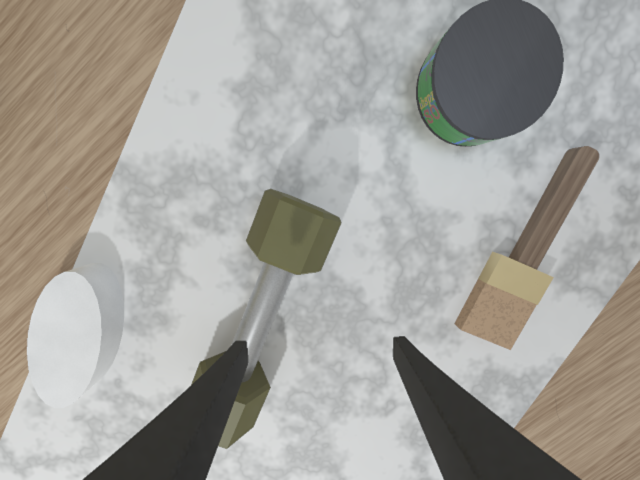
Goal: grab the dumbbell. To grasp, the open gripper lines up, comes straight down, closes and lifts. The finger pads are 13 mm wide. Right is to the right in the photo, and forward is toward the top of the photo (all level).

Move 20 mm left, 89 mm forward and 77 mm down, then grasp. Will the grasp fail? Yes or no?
Yes

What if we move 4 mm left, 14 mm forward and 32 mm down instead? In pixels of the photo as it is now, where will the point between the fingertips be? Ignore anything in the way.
(312, 300)

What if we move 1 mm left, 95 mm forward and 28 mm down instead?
(317, 165)

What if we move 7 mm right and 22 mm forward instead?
(334, 308)

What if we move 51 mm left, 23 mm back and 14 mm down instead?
(232, 373)

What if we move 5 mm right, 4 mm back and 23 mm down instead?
(328, 335)

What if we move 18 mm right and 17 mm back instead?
(354, 378)

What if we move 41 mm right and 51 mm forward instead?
(404, 252)

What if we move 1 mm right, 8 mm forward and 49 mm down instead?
(321, 298)
